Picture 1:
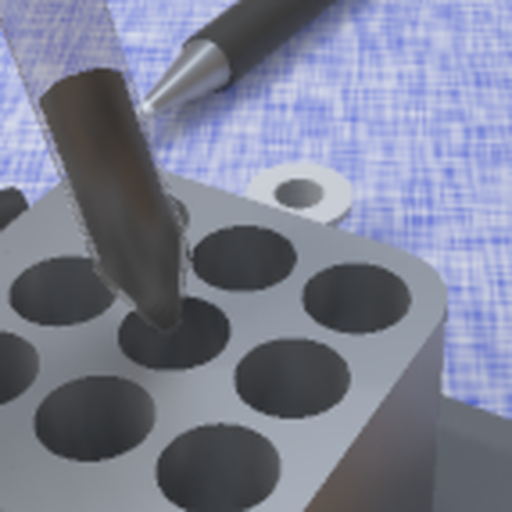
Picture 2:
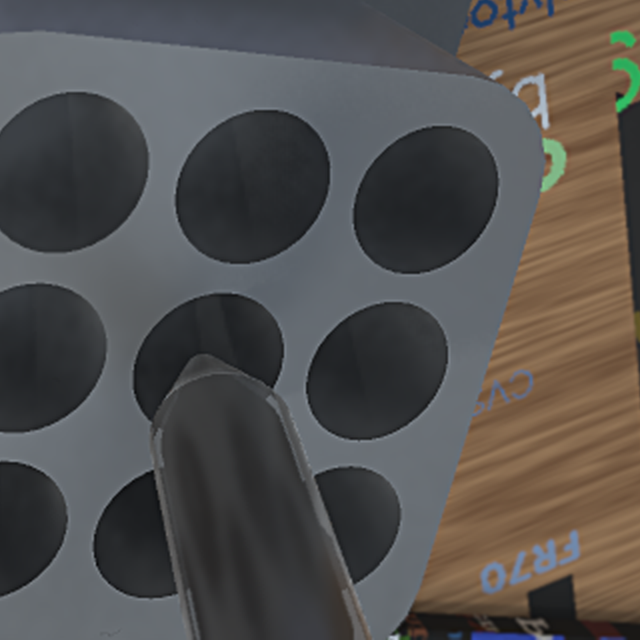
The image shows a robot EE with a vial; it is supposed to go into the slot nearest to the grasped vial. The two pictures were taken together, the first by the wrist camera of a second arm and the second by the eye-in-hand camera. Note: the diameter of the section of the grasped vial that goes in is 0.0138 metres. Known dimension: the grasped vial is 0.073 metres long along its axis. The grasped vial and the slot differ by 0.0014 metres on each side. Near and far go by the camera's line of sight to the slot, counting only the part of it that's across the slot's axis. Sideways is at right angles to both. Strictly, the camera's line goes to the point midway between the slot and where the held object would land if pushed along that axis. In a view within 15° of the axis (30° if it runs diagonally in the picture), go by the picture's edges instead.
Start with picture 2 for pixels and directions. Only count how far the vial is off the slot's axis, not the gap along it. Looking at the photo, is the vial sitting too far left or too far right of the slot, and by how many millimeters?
Too far left, 0.7 mm
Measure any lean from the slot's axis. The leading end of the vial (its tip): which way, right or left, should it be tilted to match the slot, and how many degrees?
Left, 12°
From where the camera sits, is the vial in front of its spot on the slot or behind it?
in front
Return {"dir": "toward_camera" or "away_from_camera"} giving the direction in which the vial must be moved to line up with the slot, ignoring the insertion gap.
{"dir": "away_from_camera"}
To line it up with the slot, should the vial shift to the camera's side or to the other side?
the other side
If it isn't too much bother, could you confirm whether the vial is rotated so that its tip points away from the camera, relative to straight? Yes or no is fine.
Yes
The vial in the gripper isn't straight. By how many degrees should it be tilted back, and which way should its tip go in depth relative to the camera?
9°, tip toward the camera
